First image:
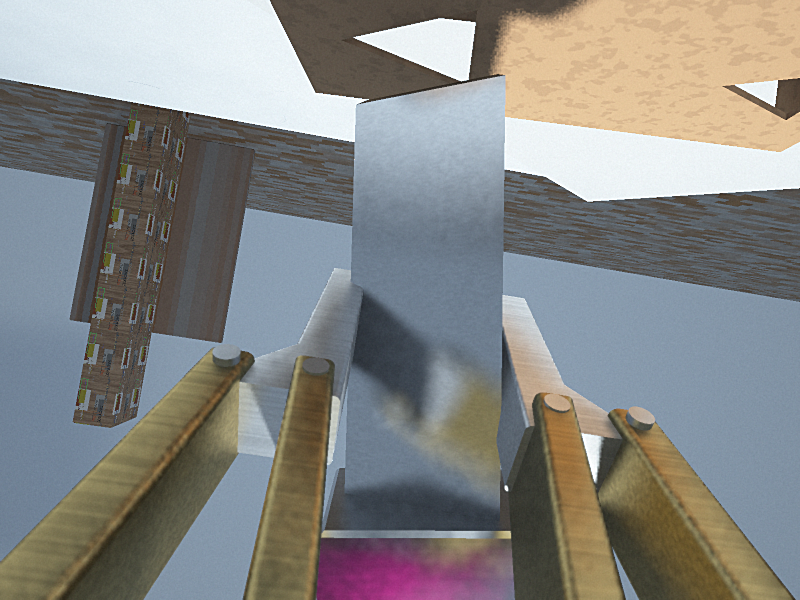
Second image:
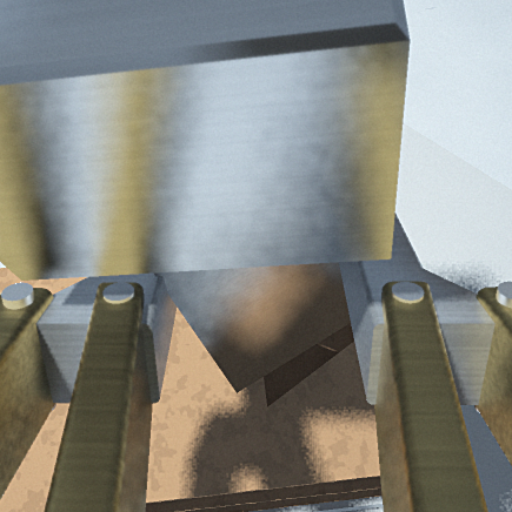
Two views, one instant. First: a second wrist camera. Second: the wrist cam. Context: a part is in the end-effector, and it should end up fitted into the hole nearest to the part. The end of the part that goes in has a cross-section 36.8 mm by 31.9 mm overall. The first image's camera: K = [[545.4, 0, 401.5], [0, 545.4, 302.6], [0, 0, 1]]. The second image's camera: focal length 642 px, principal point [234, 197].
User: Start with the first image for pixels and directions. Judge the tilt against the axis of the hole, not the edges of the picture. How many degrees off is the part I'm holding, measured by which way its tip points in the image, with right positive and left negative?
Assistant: -8°
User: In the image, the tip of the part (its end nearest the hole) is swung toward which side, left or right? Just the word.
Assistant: left
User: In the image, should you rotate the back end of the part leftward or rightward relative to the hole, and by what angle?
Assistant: Leftward, 8°
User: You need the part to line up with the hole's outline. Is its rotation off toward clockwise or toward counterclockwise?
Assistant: It's off toward clockwise.
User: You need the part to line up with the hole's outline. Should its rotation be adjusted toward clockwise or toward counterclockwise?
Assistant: It should be adjusted toward counterclockwise.
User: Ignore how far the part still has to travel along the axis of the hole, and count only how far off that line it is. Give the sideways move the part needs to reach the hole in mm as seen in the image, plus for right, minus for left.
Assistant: -6.0 mm
